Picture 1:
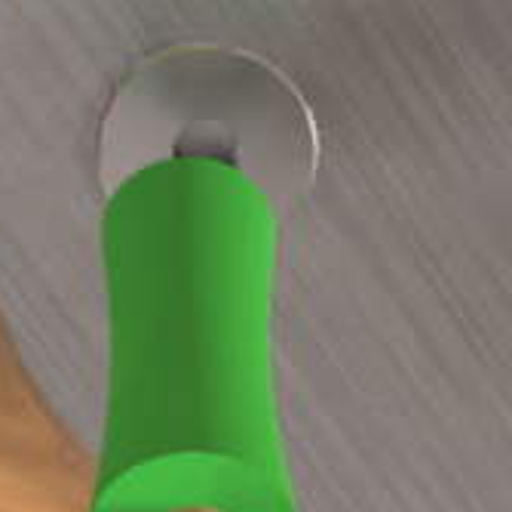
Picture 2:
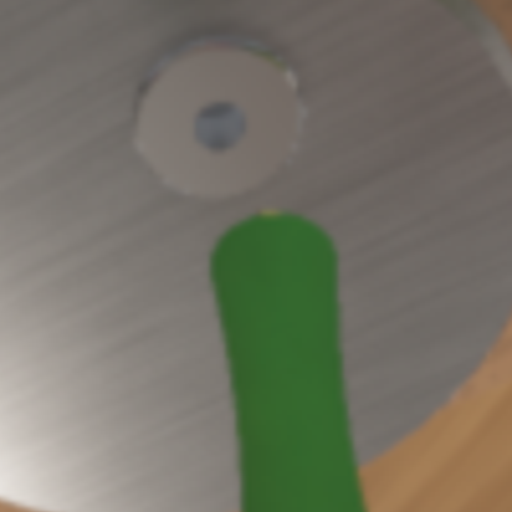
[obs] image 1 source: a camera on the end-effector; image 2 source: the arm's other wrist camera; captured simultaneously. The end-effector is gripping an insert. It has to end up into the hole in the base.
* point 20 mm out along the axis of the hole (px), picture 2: (251, 250)
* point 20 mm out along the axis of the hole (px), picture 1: (205, 236)
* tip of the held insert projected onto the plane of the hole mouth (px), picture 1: (190, 130)
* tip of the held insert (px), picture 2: (269, 229)
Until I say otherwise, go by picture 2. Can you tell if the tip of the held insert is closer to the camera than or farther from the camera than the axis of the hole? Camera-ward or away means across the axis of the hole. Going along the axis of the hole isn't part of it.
closer
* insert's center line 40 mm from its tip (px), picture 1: (192, 473)
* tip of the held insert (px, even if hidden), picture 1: (187, 205)
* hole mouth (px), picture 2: (220, 126)
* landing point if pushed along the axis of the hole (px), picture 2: (239, 115)
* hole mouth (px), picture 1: (207, 153)
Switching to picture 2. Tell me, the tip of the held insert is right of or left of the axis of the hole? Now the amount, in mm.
right, 2.5 mm
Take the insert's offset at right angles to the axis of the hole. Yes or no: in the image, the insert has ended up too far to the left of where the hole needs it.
No
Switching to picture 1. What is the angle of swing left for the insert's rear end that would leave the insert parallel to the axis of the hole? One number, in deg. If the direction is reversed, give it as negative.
+1.5
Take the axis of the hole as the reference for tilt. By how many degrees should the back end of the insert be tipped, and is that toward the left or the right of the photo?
1.5°, toward the left.
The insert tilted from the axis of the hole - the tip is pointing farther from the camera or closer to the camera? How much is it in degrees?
closer, 5.6°
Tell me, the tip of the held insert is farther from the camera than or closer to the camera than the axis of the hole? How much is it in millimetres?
closer, 2.0 mm
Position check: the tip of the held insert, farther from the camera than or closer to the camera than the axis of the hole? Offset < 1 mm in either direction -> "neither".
closer
